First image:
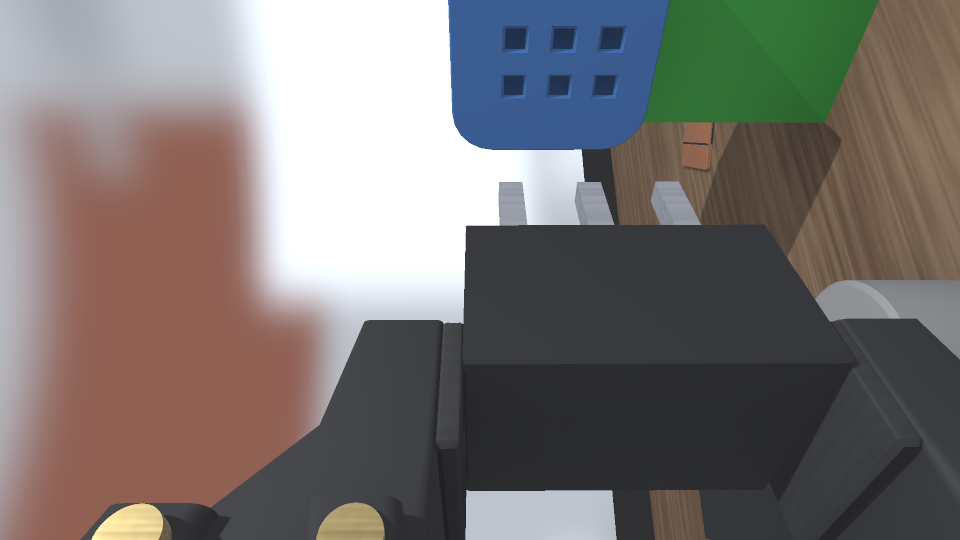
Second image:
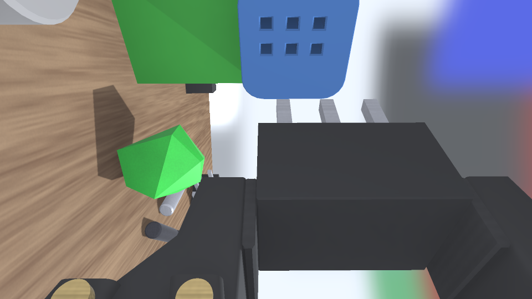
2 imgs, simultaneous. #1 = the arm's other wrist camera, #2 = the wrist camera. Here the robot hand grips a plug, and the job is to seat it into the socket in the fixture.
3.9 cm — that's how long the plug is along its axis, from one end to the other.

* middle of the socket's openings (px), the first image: (561, 63)
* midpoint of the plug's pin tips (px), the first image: (582, 222)
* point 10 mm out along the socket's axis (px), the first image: (566, 79)
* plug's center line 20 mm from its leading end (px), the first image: (604, 311)
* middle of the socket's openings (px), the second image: (292, 36)
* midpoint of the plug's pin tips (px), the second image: (323, 121)
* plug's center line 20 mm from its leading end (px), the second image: (335, 170)
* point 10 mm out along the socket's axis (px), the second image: (293, 45)
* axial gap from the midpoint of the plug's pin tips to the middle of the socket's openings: 67.4 mm
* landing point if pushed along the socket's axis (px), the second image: (301, 35)
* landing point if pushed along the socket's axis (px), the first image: (544, 66)

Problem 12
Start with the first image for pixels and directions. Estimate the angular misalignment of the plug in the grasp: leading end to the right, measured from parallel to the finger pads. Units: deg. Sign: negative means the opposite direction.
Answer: 0

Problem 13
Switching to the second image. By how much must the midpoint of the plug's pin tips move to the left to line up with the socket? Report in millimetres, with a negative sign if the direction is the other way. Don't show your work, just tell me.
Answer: 4.4
